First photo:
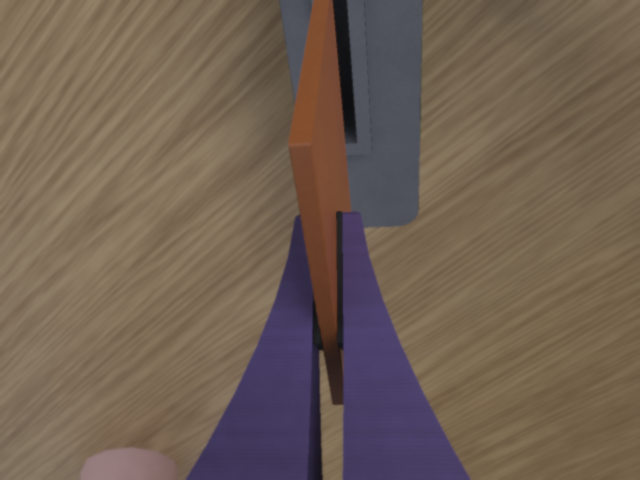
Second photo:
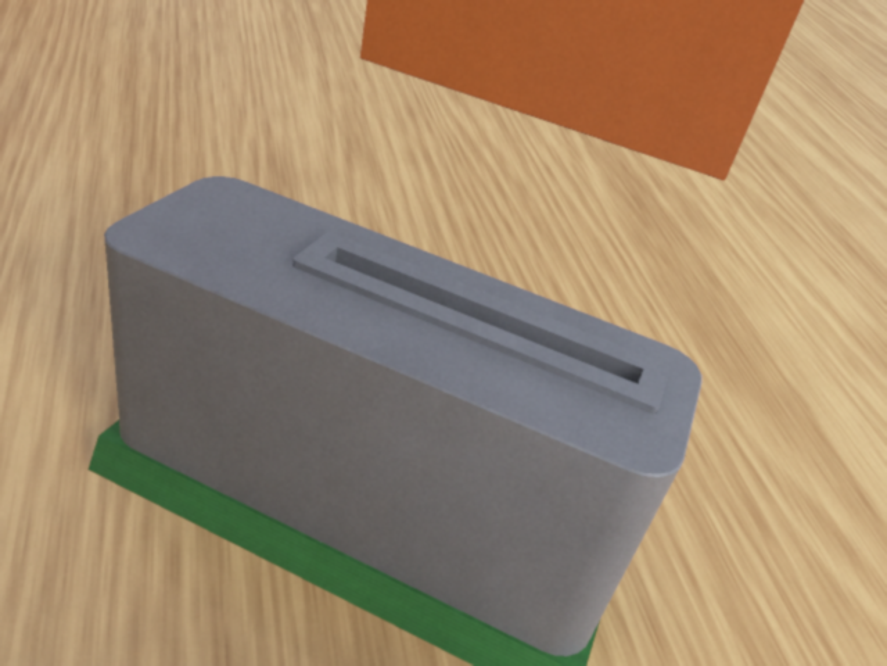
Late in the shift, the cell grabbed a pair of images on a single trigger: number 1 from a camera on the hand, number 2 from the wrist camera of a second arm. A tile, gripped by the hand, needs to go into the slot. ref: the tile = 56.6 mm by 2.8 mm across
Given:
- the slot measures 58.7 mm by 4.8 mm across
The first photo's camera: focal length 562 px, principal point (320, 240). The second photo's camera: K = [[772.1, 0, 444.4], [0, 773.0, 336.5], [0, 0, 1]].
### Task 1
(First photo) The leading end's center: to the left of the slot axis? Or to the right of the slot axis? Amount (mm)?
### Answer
0 mm
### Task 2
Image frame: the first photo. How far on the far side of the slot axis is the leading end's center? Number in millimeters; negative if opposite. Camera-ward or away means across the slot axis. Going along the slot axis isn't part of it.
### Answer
-1
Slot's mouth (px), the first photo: (341, 50)
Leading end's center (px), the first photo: (336, 118)
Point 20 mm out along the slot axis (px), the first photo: (339, 86)
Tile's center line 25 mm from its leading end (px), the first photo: (332, 187)
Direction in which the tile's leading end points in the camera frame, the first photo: [0.06, -0.68, 0.73]
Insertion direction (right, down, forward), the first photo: [0.06, -0.68, 0.73]
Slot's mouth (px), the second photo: (478, 311)
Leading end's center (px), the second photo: (535, 114)
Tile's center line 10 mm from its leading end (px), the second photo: (553, 45)
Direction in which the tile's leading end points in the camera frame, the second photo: [-0.19, 0.79, 0.58]
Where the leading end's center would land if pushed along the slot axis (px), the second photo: (482, 313)
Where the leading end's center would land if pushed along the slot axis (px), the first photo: (341, 47)
